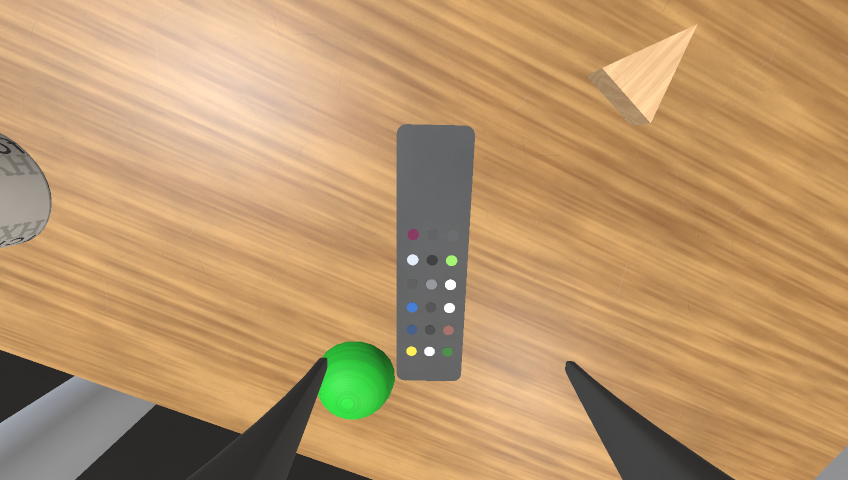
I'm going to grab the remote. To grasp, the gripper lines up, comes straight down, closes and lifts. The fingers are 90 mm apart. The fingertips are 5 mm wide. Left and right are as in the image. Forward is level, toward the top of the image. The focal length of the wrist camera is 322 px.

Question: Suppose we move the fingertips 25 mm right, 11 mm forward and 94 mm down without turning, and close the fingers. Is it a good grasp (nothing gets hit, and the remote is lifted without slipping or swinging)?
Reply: No.

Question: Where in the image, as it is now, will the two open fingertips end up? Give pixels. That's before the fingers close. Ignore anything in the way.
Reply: (405, 258) and (543, 260)

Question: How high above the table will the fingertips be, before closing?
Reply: 6 mm

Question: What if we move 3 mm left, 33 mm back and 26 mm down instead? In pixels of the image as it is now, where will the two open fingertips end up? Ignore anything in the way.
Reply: (341, 387) and (528, 389)

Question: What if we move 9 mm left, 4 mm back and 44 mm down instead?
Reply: (334, 316) and (510, 318)

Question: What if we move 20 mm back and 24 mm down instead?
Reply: (345, 368) and (538, 371)

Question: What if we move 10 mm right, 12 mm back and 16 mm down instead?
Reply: (362, 363) and (568, 366)

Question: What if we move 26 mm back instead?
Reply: (332, 418) and (558, 421)

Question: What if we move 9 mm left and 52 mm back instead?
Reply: (315, 470) and (530, 473)

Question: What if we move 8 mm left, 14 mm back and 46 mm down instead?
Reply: (339, 331) and (510, 334)
